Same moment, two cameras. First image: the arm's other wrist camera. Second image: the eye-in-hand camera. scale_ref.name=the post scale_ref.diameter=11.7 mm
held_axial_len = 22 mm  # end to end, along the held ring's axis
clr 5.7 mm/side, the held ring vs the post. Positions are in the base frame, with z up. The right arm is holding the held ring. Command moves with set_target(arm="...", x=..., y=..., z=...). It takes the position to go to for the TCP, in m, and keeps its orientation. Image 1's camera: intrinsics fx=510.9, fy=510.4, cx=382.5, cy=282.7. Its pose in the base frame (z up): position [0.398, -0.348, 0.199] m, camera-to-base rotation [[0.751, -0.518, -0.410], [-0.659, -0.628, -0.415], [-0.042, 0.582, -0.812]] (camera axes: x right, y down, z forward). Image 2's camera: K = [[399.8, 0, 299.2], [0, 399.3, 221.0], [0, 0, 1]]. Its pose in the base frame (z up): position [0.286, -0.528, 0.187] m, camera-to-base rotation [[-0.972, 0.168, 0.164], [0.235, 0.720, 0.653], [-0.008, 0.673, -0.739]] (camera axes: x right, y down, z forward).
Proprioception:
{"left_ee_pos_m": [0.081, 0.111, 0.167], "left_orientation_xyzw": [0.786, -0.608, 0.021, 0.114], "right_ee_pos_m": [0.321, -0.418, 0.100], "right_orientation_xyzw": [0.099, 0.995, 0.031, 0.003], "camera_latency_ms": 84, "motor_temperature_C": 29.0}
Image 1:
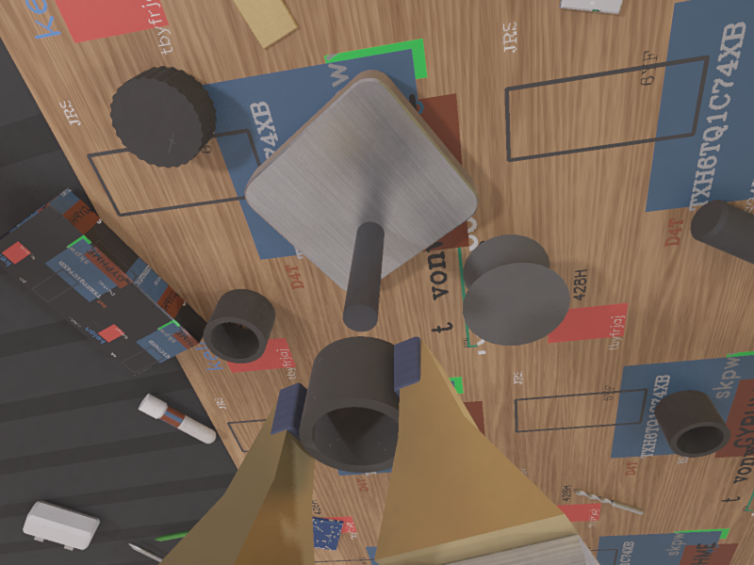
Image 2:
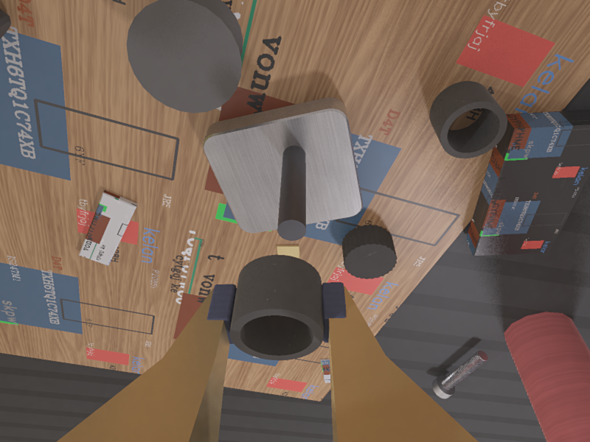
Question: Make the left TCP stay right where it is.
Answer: set_target(arm="left", x=0.081, y=0.111, z=0.167)
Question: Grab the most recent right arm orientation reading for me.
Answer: [0.099, 0.995, 0.031, 0.003]
